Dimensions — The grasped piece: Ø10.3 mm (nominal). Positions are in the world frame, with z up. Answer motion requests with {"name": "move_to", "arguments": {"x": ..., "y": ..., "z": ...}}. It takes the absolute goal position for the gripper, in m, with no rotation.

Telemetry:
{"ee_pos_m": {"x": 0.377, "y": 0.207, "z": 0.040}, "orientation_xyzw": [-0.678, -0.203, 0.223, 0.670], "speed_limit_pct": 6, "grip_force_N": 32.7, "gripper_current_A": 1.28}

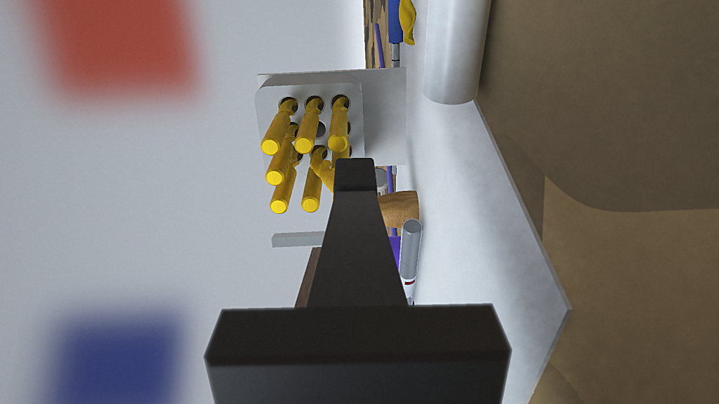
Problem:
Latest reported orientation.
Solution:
[-0.678, -0.203, 0.223, 0.670]
